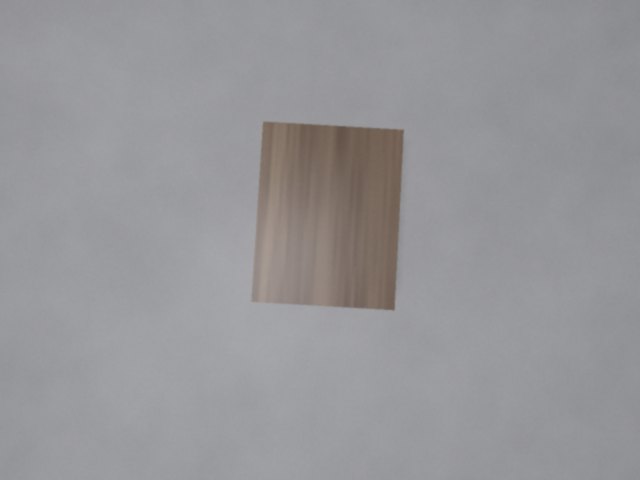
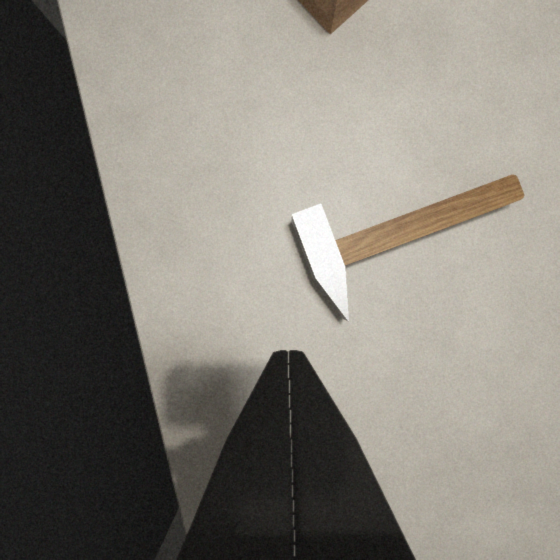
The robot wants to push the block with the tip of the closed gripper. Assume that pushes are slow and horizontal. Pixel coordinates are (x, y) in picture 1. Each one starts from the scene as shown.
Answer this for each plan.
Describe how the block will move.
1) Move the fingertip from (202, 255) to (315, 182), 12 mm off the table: It slides, and turns clockwise by about 30° (seen from above).
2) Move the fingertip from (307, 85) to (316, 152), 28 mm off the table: It slides along with almost no turn.
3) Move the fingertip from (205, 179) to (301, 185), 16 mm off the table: It slides, and turns clockwise by about 15° (seen from above).
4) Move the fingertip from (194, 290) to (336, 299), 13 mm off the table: It slides, and turns counterclockwise by about 35° (seen from above).
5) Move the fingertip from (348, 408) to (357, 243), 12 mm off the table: It slides, and turns counterclockwise by about 25° (seen from above).
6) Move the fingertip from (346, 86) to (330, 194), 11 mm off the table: It slides along with almost no turn.
